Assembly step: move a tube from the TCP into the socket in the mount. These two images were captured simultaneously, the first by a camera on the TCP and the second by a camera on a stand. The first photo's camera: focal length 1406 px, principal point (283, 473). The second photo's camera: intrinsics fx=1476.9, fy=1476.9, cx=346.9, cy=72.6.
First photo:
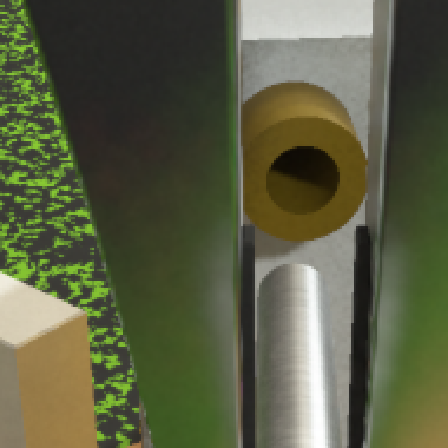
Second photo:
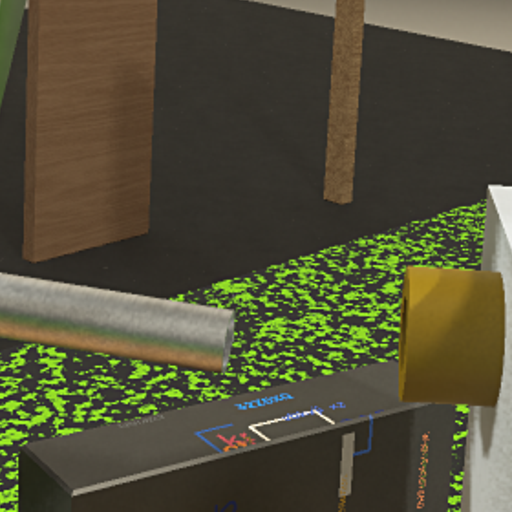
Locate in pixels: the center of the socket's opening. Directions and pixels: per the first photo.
(302, 180)
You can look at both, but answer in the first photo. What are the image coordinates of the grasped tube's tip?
(293, 296)
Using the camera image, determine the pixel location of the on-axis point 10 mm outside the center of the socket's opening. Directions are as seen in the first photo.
(313, 213)
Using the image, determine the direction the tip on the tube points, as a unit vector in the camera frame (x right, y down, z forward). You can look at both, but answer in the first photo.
[-0.01, -0.53, 0.84]
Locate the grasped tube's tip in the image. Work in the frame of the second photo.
(228, 342)
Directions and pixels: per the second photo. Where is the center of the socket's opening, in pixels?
(403, 333)
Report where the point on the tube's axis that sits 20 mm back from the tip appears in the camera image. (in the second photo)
(87, 319)
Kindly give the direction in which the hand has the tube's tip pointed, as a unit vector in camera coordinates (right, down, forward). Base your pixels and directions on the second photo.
[0.99, 0.15, -0.08]
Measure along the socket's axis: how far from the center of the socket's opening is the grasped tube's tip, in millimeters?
24 mm
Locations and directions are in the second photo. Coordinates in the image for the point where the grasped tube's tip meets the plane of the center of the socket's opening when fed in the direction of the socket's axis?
(400, 352)
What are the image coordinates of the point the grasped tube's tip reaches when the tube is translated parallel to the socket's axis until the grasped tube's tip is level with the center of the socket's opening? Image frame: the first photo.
(271, 211)
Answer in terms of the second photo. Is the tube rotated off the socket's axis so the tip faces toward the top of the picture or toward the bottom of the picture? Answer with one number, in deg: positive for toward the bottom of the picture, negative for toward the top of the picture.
6
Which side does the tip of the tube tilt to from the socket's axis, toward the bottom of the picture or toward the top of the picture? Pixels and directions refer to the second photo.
down
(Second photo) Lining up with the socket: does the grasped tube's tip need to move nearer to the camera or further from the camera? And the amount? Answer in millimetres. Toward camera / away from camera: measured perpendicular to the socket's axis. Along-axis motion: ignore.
6 mm nearer
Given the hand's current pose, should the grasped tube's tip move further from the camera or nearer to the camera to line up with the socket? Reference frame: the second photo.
nearer
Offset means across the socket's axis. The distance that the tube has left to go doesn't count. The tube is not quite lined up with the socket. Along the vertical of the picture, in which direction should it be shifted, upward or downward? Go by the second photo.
Upward
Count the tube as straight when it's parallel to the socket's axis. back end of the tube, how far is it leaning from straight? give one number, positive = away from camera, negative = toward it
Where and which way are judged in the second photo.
+5°
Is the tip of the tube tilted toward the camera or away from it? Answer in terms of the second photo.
toward
